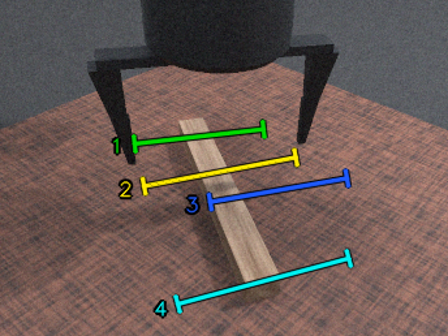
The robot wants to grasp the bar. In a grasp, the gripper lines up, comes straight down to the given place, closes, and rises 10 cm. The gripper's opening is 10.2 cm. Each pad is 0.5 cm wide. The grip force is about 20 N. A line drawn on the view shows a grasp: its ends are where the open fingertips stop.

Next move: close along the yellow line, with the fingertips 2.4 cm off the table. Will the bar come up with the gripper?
No.
